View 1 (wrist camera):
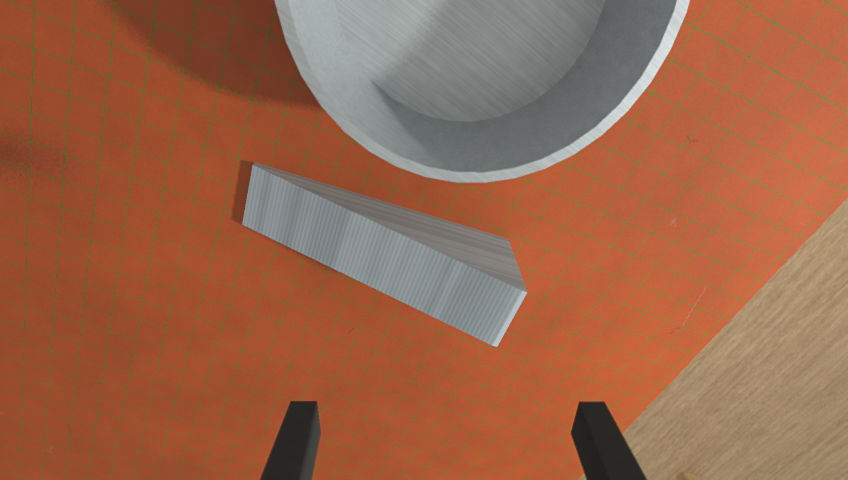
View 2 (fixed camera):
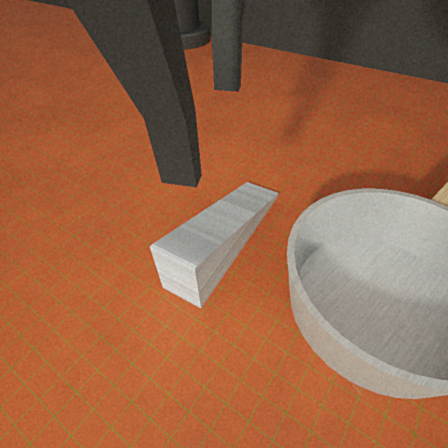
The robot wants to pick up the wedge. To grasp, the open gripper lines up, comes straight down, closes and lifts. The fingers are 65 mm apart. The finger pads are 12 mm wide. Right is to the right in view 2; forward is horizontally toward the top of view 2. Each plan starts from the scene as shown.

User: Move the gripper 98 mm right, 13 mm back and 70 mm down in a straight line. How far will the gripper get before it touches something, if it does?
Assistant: About 101 mm

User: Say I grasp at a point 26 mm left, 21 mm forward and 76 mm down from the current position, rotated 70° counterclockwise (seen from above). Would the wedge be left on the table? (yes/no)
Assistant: yes

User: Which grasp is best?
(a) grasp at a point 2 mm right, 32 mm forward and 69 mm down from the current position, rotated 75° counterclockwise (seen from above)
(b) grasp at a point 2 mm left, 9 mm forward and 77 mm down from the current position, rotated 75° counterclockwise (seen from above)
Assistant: (b)

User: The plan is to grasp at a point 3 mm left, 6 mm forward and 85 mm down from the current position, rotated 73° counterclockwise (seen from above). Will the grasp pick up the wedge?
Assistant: Yes.

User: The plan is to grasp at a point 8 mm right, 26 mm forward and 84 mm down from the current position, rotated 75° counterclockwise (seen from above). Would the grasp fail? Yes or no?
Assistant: No

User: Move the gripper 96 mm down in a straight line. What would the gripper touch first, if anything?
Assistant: The wedge

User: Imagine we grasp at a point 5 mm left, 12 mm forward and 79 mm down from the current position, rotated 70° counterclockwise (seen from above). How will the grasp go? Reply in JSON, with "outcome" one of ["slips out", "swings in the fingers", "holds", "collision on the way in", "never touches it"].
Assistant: {"outcome": "holds"}

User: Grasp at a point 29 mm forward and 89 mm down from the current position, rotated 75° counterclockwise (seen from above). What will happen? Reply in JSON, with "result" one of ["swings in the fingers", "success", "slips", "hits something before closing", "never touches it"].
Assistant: {"result": "success"}

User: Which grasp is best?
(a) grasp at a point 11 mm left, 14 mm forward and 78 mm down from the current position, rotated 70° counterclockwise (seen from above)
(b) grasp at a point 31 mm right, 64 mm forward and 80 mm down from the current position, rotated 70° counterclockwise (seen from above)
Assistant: (a)

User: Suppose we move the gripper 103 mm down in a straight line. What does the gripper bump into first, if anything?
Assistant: The wedge
